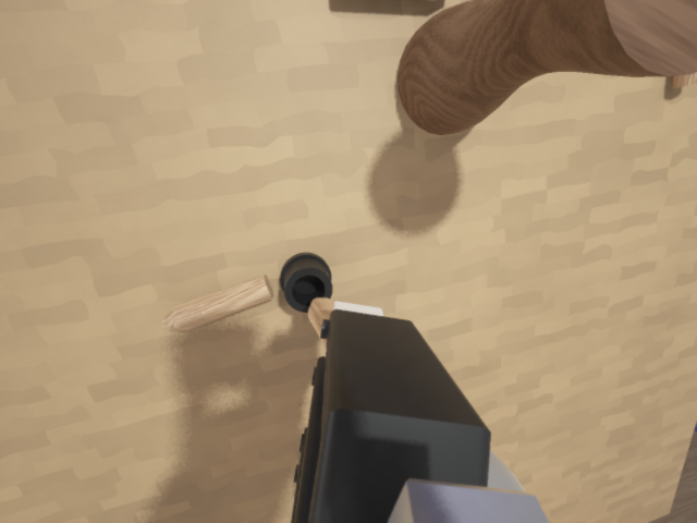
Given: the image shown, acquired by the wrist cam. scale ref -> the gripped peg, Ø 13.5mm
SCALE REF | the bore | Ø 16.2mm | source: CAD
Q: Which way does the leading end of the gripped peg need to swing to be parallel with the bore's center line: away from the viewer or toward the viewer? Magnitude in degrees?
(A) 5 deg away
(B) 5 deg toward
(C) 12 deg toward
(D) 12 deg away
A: A
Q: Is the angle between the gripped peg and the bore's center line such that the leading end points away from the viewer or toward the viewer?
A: Toward
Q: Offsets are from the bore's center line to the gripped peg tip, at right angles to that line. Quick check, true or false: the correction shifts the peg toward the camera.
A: True
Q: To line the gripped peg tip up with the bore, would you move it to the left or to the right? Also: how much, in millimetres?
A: Left, 2.4 mm
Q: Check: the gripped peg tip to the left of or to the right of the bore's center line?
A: Right
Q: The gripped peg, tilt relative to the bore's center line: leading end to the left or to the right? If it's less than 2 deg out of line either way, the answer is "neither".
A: Left
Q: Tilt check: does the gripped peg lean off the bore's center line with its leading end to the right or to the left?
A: Left
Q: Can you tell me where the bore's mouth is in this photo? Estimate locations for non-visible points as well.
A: (308, 290)
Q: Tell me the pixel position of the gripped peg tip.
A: (317, 303)
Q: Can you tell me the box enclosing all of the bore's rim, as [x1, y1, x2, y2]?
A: [292, 275, 325, 306]
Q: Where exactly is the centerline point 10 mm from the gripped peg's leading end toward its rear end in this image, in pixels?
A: (323, 313)
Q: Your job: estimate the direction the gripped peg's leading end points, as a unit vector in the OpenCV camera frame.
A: [-0.40, -0.32, 0.86]
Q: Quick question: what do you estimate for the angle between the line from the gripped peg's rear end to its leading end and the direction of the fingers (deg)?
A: 24 deg
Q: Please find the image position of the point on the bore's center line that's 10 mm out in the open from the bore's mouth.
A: (310, 299)
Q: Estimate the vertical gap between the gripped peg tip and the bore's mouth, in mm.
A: 6.9 mm
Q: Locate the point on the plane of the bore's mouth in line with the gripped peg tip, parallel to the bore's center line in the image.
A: (315, 297)
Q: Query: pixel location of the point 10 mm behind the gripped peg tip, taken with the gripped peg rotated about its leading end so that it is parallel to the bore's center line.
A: (319, 313)
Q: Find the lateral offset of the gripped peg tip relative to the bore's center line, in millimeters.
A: 5.1 mm
